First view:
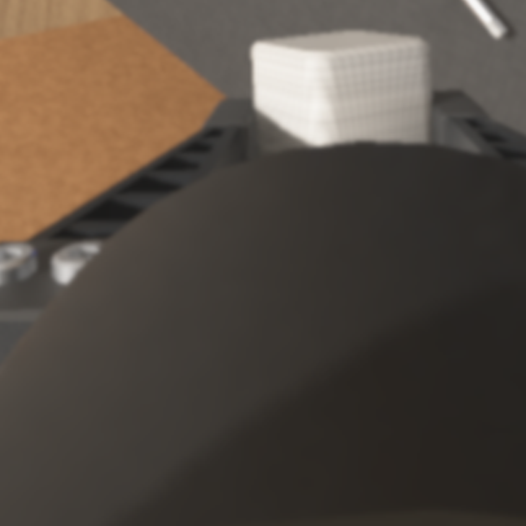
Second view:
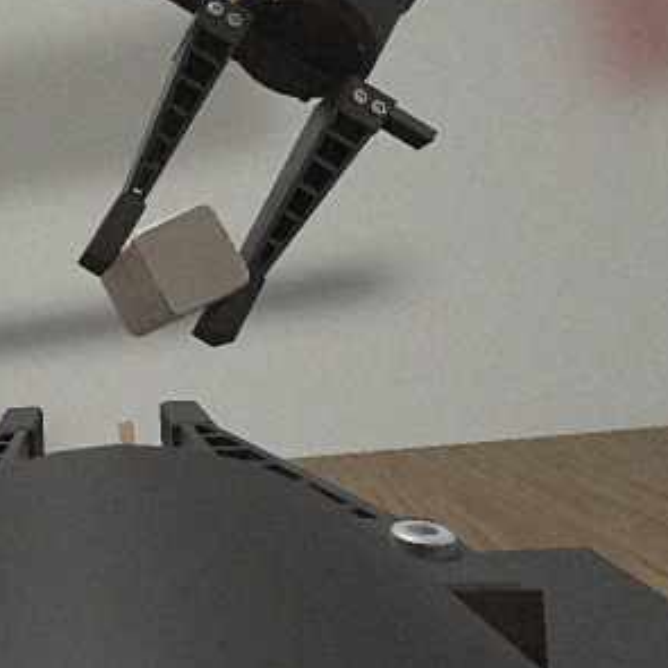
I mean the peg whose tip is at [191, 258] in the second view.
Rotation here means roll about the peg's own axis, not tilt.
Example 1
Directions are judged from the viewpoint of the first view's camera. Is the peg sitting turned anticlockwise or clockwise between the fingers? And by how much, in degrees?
Anticlockwise, 32°
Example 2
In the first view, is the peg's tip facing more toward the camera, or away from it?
Away
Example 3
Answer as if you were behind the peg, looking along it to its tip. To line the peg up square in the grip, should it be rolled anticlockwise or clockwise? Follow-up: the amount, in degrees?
Clockwise, 32°
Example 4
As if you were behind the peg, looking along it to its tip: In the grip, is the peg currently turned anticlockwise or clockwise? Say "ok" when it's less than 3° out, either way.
Anticlockwise
